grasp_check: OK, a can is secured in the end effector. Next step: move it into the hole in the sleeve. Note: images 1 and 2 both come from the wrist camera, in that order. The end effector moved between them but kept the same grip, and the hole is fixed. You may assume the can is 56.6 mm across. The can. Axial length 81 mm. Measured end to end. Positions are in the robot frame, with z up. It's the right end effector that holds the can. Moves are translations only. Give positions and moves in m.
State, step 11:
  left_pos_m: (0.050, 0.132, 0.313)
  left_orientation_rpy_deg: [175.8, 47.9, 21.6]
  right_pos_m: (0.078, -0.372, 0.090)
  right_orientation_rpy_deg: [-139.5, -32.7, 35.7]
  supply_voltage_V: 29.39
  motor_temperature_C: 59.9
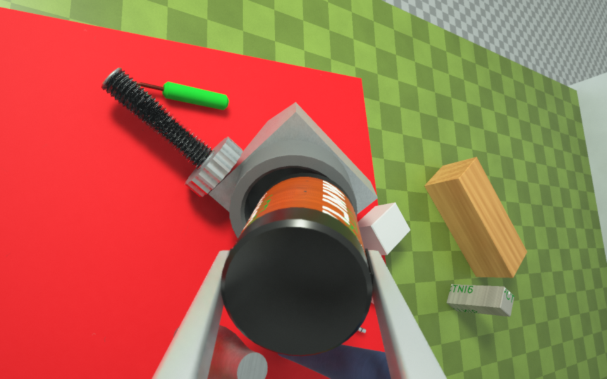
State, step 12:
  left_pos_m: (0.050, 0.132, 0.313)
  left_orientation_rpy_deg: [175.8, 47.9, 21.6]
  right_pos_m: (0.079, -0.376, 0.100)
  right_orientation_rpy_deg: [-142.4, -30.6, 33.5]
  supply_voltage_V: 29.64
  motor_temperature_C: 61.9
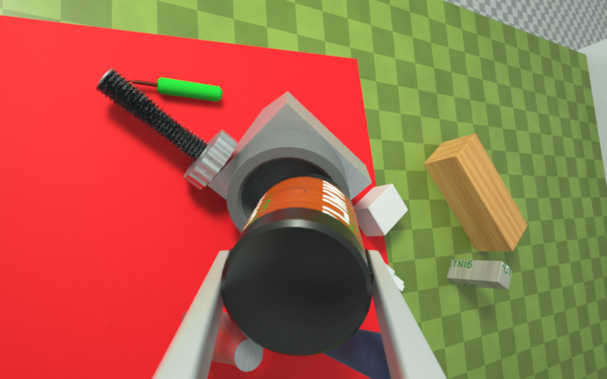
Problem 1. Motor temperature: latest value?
61.9 C

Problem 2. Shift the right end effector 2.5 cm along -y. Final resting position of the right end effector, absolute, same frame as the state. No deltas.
(0.079, -0.401, 0.100)

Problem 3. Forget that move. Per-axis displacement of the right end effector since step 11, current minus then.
(0.001, -0.004, 0.010)
